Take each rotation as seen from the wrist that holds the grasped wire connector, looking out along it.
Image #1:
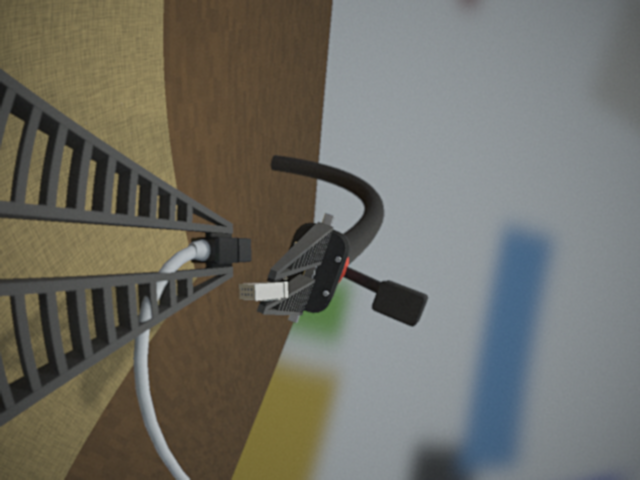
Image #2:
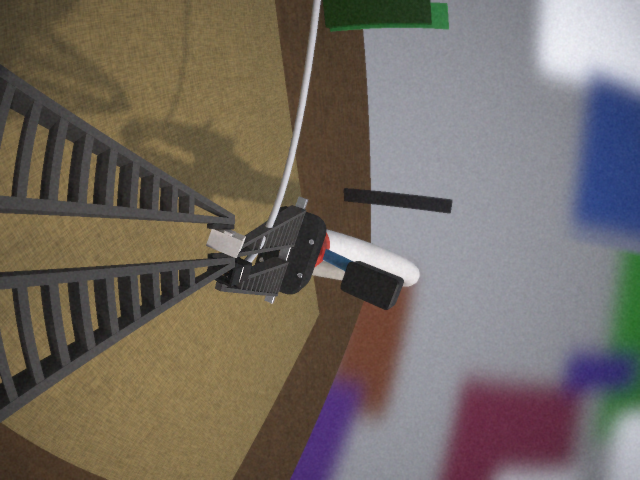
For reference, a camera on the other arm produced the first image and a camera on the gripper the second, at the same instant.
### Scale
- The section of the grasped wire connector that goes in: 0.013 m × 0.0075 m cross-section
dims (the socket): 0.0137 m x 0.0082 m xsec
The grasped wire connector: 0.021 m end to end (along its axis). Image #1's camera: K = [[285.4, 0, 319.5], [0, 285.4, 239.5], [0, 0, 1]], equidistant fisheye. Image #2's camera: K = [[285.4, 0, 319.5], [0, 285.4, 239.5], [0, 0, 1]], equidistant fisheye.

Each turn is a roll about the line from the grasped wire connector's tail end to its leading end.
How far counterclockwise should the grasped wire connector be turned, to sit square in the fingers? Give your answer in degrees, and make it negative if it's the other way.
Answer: 22
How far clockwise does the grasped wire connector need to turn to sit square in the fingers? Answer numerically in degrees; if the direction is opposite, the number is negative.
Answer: -22
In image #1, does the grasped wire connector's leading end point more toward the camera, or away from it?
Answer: Toward
